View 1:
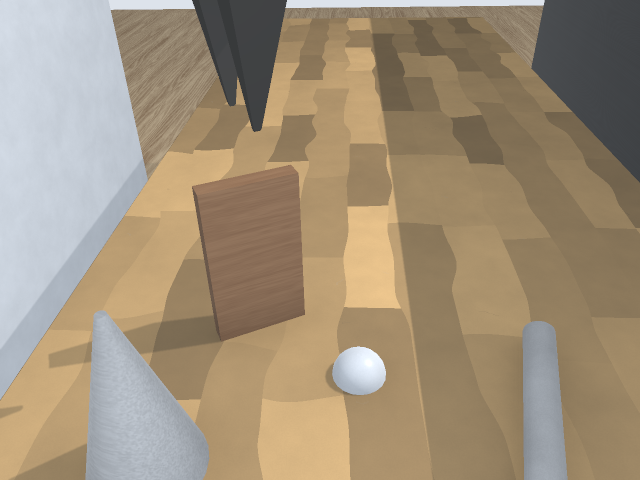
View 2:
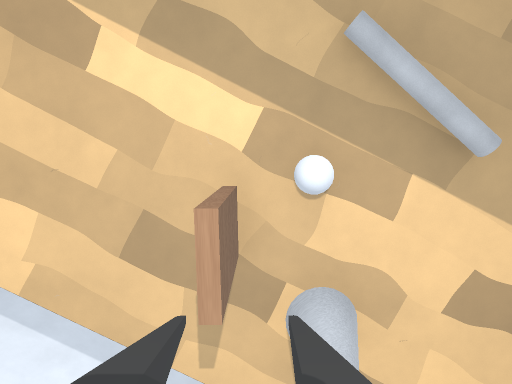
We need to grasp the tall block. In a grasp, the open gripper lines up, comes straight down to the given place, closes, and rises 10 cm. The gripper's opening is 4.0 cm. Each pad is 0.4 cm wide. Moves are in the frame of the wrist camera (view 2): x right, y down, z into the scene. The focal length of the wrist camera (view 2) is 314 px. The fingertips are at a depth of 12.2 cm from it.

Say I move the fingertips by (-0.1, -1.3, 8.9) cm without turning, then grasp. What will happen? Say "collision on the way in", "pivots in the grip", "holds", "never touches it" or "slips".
collision on the way in
